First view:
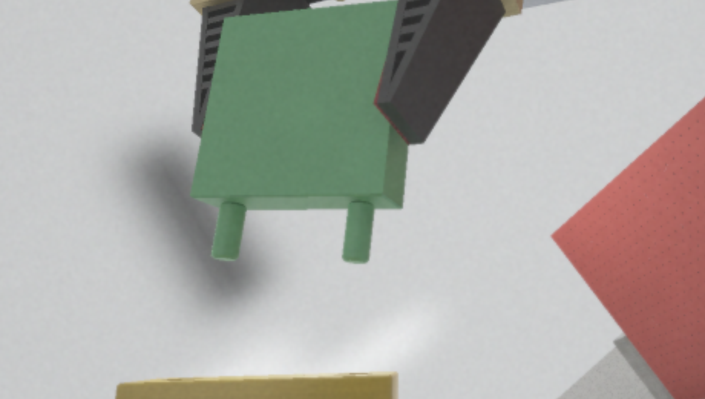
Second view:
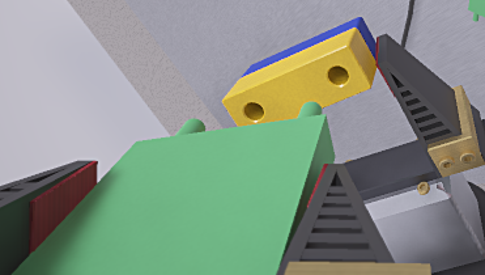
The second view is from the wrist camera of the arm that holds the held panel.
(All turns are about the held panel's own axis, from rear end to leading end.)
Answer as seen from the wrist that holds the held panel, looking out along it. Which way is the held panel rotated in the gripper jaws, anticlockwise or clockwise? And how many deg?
Anticlockwise, 10 degrees
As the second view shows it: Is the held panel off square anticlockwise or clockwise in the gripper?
Anticlockwise
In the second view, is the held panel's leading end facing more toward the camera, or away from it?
Away
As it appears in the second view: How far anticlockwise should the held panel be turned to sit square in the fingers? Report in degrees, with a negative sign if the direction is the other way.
-10
